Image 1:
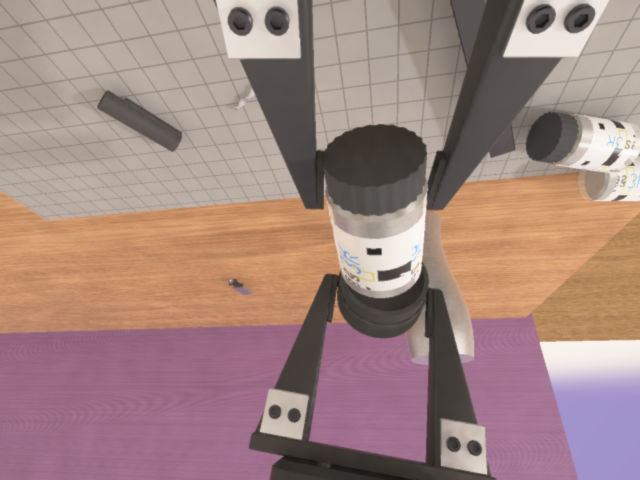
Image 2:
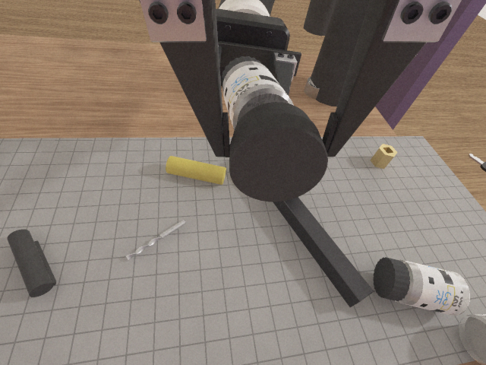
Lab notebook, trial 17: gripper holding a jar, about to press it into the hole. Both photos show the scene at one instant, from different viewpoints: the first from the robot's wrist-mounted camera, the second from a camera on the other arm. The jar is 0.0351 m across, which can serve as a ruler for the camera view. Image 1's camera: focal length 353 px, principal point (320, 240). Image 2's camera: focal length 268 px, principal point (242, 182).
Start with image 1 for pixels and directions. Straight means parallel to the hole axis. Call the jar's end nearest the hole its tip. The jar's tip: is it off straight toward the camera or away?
Toward, by 2°.

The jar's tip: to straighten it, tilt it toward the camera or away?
Away, by 2°.

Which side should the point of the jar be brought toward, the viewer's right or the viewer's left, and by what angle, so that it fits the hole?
The viewer's left, 9°

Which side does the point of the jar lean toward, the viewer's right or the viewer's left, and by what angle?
The viewer's right, 9°

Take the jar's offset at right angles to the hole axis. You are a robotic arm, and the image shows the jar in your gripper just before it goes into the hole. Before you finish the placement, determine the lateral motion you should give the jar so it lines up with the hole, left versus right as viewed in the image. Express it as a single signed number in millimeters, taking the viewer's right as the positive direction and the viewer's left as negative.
+2.8 mm

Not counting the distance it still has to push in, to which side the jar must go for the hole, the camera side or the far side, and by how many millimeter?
To the far side, 3.7 mm.

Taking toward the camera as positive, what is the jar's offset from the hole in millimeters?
3.7 mm
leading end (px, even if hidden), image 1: (380, 266)
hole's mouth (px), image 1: (384, 275)
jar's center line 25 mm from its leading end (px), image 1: (377, 229)
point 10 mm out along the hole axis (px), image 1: (387, 263)
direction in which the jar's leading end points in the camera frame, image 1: [0.17, 0.65, 0.74]
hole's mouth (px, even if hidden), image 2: (272, 139)
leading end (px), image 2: (265, 121)
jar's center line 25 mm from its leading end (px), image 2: (255, 102)
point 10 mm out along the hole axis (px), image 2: (271, 128)
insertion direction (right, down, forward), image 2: [0.02, 0.69, -0.72]
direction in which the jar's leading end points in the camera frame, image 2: [0.18, 0.64, -0.74]
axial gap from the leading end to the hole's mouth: 0.0121 m
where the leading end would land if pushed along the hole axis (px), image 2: (267, 134)
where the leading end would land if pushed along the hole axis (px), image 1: (377, 280)

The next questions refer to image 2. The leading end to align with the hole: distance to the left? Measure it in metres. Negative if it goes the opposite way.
-0.0025

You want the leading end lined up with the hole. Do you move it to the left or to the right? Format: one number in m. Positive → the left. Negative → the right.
-0.0025

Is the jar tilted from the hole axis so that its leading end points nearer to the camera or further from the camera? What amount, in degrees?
nearer, 1°
